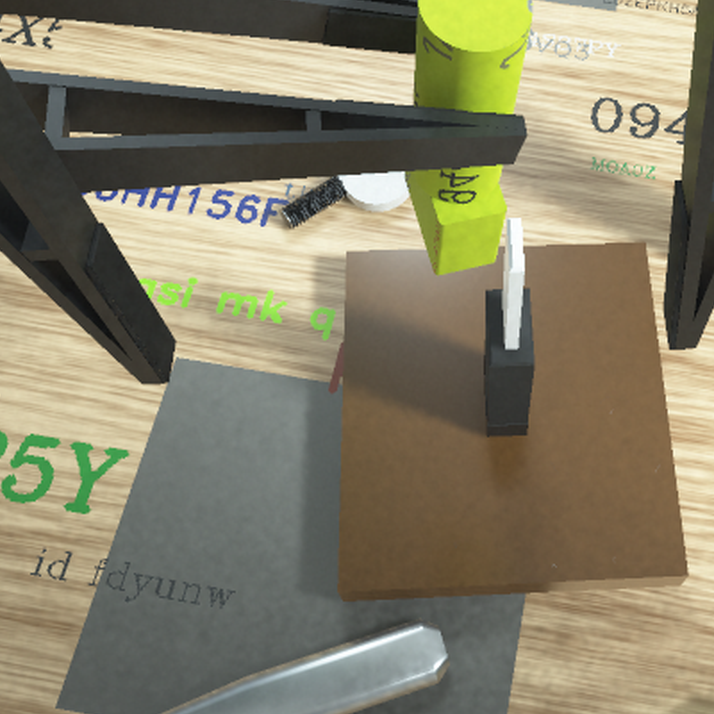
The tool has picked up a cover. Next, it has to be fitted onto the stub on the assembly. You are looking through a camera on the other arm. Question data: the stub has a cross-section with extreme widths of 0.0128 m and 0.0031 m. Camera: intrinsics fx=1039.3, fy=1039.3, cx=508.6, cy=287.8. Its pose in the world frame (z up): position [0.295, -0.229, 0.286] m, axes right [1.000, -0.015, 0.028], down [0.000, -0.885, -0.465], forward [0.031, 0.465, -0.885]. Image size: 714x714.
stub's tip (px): [515, 242]
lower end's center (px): [449, 218]
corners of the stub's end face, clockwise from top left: [510, 219], [517, 219], [520, 266], [513, 266]
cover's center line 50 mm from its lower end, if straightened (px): [440, 19]
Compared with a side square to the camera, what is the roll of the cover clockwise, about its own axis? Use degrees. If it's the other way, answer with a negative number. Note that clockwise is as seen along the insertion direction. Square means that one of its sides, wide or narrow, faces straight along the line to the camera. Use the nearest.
-22
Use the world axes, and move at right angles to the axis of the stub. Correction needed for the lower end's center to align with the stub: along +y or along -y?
+y
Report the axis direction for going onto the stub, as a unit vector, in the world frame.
[0.00, 0.00, -1.00]
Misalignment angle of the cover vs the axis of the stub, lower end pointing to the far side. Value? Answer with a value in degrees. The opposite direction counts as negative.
2
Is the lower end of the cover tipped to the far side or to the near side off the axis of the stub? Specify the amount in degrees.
far side, 2°
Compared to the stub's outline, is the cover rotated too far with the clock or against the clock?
against
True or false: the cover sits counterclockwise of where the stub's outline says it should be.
True.
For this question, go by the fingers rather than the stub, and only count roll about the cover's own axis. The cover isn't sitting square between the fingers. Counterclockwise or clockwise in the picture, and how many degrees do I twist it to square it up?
Clockwise, 10°
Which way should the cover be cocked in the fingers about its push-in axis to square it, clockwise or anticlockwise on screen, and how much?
clockwise, 10°
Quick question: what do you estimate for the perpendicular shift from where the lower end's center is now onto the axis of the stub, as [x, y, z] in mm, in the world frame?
[12.8, 12.3, 0.0]
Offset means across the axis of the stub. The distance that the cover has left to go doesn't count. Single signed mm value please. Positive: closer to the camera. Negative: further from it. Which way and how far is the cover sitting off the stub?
12.5
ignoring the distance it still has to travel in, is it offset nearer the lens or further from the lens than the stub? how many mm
nearer the lens, 12.5 mm
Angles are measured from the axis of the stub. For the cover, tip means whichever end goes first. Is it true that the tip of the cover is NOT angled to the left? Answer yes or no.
no
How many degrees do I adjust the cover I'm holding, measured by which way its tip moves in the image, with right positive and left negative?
5°
